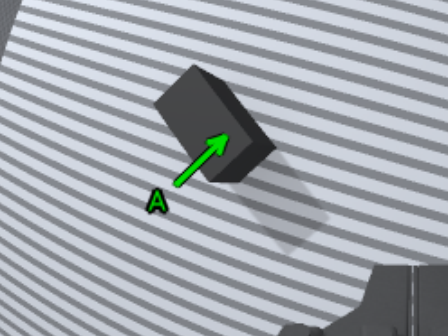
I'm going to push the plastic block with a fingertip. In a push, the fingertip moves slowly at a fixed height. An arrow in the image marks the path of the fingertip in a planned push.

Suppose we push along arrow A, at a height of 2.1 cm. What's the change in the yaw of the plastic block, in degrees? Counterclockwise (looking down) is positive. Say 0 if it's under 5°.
43
